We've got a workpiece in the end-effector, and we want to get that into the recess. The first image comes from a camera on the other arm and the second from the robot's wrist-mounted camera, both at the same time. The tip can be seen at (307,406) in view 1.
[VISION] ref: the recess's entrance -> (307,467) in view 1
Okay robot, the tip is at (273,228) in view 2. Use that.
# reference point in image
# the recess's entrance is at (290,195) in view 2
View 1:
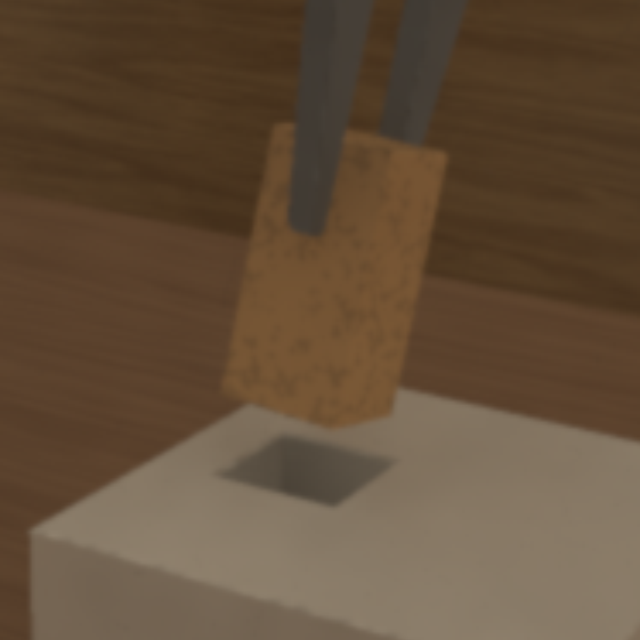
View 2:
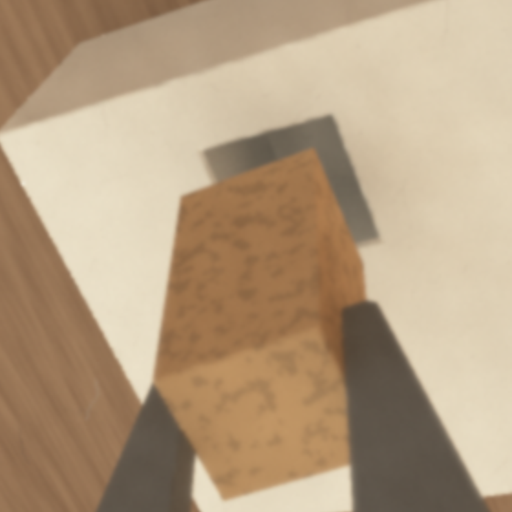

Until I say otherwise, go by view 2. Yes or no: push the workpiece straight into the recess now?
No. Tilt the workpiece's back end 11.7 degrees left and 5.5 degrees away from the camera, pivoting on its tip. Then push it straight in.

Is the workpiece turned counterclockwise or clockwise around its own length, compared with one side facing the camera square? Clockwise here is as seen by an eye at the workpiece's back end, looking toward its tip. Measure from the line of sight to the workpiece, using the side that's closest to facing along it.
counterclockwise
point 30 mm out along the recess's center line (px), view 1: (313,294)
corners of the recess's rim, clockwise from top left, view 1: (215,474), (283,432), (396,460), (333,505)
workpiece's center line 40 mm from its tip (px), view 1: (356,166)
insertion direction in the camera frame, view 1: [-0.03, 0.94, 0.35]
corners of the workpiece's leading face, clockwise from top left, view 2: (180,194), (313,146), (363,261), (236,304)
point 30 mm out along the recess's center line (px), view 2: (241,302)
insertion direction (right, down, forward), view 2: [0.27, -0.58, 0.77]
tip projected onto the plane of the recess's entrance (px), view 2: (289,193)
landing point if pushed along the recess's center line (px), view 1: (305,466)
